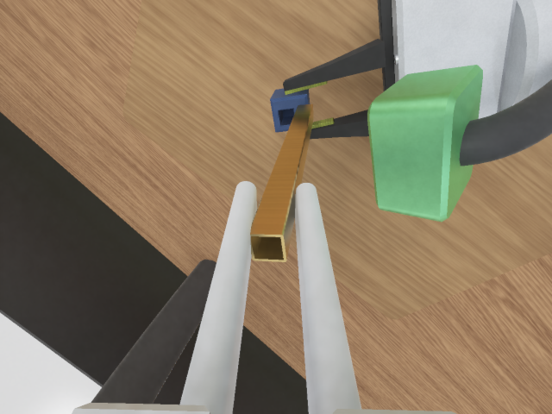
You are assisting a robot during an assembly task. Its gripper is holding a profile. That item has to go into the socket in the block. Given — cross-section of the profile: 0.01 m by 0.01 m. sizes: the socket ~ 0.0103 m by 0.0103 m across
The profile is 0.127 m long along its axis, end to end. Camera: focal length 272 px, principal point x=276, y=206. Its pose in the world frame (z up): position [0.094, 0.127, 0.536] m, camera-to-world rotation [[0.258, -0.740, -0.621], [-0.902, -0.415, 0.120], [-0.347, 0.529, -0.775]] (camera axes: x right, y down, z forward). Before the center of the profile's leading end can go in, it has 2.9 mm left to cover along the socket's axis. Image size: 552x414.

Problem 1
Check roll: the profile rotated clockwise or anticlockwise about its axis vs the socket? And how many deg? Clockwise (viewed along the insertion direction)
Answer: 3° clockwise

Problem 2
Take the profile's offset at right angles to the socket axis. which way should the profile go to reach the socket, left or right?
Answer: left

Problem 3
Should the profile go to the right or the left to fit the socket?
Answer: It should go to the left.

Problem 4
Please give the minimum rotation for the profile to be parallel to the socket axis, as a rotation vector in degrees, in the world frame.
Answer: [3, 1, 0]

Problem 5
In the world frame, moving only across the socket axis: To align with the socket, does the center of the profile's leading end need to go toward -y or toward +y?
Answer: +y

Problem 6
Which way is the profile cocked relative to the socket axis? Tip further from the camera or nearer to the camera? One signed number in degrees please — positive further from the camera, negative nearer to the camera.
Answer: -1

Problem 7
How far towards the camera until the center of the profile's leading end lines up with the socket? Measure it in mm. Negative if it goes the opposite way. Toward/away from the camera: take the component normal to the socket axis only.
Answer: -6.4

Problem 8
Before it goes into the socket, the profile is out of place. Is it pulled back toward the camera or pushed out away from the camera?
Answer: Pulled back

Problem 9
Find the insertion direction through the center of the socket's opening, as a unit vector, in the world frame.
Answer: [-0.06, 0.22, -0.97]

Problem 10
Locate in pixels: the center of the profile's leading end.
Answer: x=305, y=112

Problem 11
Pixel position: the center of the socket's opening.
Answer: x=286, y=117

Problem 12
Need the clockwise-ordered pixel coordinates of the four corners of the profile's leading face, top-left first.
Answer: x=297, y=105, x=313, y=104, x=313, y=119, x=298, y=120

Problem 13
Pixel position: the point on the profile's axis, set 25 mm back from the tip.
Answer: x=302, y=125

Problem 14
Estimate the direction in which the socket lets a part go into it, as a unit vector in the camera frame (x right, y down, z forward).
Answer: [0.12, -0.57, 0.82]

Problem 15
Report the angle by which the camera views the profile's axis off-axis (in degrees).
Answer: 16

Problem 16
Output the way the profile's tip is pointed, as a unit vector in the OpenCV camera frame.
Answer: [0.17, -0.57, 0.80]

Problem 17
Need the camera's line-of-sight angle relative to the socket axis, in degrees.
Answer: 17

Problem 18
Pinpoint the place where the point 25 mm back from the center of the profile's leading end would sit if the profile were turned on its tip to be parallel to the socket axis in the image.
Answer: x=304, y=124

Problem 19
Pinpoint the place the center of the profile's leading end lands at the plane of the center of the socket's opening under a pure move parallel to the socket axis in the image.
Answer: x=305, y=111

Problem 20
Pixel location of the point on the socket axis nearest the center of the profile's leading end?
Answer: x=286, y=118

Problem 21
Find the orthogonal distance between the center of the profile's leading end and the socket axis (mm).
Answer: 13.2
